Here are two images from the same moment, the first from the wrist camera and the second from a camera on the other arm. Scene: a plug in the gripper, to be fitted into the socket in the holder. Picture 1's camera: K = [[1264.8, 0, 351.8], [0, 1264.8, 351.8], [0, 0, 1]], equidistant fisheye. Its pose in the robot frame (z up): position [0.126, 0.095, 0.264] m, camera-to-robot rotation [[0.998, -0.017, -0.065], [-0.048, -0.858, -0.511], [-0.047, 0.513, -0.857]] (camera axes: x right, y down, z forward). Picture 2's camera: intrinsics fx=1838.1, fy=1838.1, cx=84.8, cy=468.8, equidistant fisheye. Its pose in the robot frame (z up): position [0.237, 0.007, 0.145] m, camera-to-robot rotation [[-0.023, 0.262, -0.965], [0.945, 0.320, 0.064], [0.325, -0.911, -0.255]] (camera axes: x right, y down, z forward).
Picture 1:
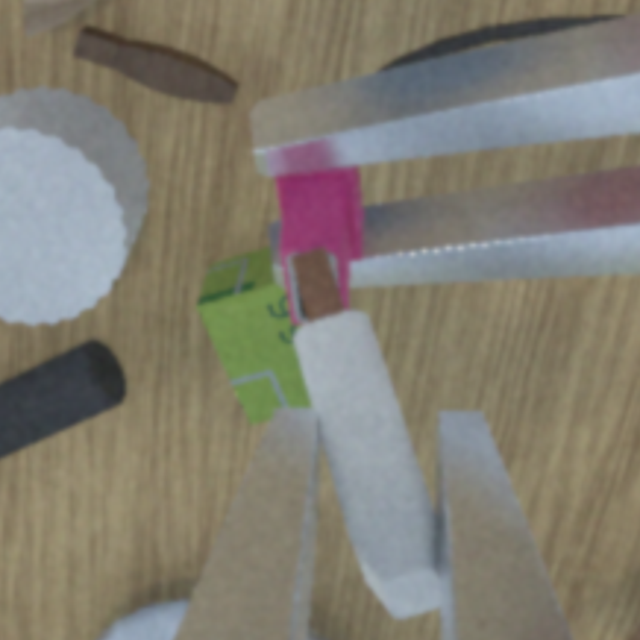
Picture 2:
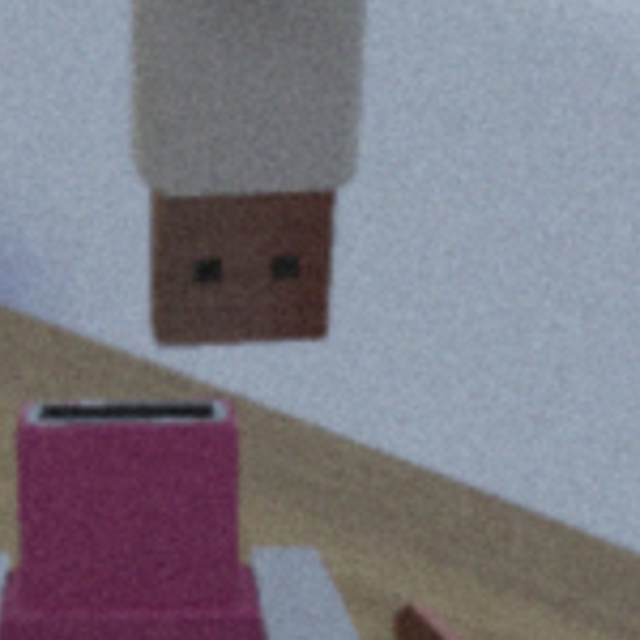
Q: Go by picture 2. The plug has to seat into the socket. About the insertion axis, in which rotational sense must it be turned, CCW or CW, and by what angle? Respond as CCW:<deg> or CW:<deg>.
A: CW:7
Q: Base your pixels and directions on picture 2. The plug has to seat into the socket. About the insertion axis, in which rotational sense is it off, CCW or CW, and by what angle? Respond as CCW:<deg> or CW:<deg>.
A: CCW:7
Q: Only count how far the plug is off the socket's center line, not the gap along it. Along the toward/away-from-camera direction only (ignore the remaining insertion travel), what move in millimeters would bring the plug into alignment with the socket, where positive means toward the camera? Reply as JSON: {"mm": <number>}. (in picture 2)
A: {"mm": -1.0}
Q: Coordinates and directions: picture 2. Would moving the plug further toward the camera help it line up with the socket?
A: No
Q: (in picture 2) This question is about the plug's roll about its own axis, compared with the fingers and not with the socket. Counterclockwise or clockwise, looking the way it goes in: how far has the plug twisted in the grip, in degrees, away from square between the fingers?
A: counterclockwise, 11 degrees
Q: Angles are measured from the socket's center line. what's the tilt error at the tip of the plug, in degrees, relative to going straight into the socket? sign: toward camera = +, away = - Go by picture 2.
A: -15°
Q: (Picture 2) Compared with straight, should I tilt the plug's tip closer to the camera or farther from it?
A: Closer to the camera.
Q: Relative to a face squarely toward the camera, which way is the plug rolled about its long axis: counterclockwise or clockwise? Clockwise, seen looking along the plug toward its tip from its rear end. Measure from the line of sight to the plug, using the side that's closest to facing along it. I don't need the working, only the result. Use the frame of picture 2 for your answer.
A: Counterclockwise
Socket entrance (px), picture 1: [314, 288]
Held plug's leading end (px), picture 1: [317, 282]
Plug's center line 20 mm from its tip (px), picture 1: [354, 403]
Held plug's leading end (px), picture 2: [237, 331]
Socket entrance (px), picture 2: [126, 412]
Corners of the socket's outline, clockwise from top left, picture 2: [40, 406], [212, 403], [215, 418], [37, 421]
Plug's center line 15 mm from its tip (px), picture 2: [243, 127]
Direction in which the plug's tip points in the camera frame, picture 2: [0.01, 0.86, 0.51]
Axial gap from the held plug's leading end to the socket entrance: 5.9 mm
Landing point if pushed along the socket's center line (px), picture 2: [238, 414]
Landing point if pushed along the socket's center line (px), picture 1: [319, 248]
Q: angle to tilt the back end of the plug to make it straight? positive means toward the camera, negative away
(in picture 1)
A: -3°
